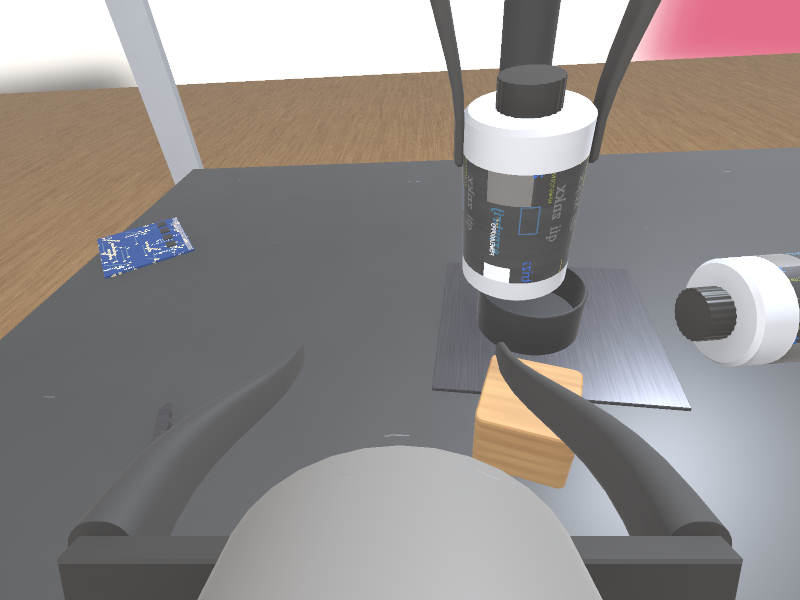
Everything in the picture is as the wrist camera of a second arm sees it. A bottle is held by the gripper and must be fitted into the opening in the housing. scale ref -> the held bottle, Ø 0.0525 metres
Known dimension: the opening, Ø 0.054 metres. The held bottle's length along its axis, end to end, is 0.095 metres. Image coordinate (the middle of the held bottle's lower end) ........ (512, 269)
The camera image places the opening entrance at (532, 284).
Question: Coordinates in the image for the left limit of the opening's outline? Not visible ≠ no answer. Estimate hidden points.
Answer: (481, 278)
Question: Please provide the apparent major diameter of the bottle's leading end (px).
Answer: 94 px
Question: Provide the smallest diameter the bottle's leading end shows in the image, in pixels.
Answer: 57 px
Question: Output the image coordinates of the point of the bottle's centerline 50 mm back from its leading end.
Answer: (521, 182)
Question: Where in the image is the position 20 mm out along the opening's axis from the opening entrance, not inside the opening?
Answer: (537, 252)
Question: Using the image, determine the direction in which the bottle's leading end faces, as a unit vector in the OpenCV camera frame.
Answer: [0.09, 0.74, 0.67]
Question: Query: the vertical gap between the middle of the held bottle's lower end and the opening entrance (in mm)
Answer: 10 mm
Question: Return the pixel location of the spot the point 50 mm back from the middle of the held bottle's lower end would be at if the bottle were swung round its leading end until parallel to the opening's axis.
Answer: (523, 178)
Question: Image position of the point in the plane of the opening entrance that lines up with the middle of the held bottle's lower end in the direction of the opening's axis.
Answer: (510, 284)
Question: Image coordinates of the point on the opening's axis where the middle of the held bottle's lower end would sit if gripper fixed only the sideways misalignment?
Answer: (534, 269)
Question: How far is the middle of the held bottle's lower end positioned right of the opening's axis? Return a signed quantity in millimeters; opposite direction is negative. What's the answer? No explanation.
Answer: -11
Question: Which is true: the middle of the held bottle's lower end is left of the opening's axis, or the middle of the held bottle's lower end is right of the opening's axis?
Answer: left
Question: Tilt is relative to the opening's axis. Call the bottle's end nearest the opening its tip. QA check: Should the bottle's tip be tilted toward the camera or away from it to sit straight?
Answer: The tip should be tilted 5° toward the camera.
